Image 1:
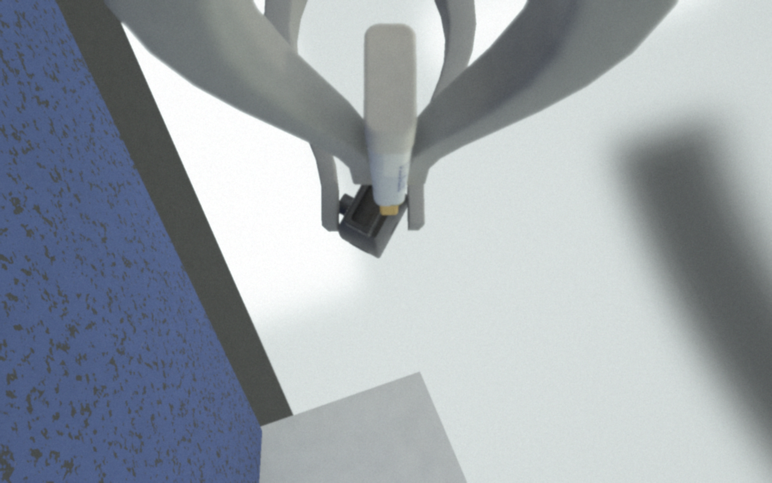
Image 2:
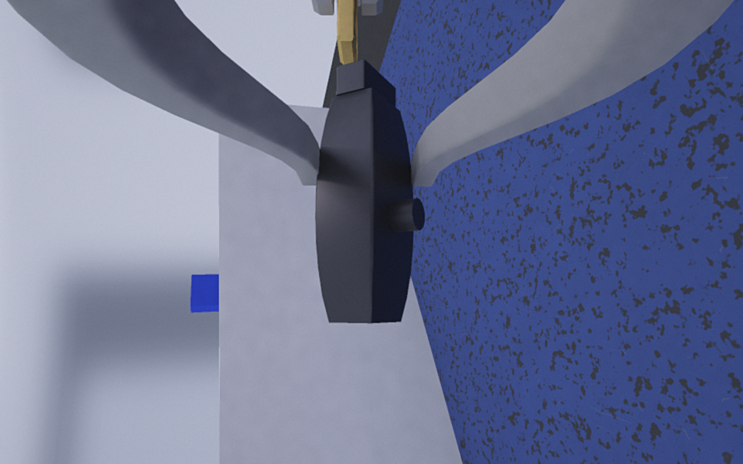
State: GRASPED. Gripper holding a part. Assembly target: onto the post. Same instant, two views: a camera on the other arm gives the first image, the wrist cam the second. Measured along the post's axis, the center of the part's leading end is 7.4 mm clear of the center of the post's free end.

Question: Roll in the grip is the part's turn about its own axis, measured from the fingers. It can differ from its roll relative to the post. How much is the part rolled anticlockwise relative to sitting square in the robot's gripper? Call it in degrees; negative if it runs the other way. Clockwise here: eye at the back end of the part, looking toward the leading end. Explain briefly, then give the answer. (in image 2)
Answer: Across its leading end, its midline runs from (354, 81) to (381, 74)
Square in the fingers, that would run from (351, 77) to (383, 77)
So it's rolled about 29° anticlockwise
Answer: 29

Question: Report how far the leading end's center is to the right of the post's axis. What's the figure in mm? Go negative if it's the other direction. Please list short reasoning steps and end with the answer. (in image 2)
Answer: Leading end at (367, 77), post at (347, 53)
Gap along the axis ≈ 7.4 mm
Pushed straight on, it lands at (367, 56)
Its miss has a component of 20.3 px to the right
Scale that way ≈ 3.03 px/mm
Offset = 20.3 / 3.03 = 6.7 mm
Answer: 6.7

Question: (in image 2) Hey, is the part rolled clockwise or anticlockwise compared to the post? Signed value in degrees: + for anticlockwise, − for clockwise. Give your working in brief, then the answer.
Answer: Across its leading end, its midline runs from (354, 81) to (381, 74)
Matched to the post, that would run from (351, 77) to (383, 77)
So it's rolled about 28° anticlockwise
Answer: 28

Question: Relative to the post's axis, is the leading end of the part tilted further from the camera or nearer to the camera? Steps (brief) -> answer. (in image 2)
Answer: If it were straight, the part would be seen about 65° from end-on
It's seen about 63° from end-on
Its back end leans 65 - 63 = 2° nearer to the camera, so its leading end points further from the camera
Answer: further

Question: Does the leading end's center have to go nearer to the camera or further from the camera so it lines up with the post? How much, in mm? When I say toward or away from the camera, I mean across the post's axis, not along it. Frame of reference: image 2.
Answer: nearer, 1.8 mm

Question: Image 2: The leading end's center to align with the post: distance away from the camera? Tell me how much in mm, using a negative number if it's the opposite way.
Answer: -1.8

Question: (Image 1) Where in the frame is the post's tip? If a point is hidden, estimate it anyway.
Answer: (389, 190)

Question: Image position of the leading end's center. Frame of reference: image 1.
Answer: (370, 200)

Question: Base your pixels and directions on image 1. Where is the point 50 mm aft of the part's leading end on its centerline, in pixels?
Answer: (374, 221)

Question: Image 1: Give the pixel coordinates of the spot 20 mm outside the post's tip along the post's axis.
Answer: (388, 202)

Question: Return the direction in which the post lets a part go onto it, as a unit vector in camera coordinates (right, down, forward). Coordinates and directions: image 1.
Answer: [0.00, -0.14, -0.99]

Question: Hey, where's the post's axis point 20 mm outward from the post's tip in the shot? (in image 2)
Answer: (346, 112)

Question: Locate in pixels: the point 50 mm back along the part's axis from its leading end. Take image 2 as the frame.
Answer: (366, 226)

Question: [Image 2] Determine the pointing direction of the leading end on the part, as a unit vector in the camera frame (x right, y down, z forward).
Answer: [0.00, -0.99, 0.15]

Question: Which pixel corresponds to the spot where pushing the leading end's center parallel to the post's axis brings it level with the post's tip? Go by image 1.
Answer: (370, 196)
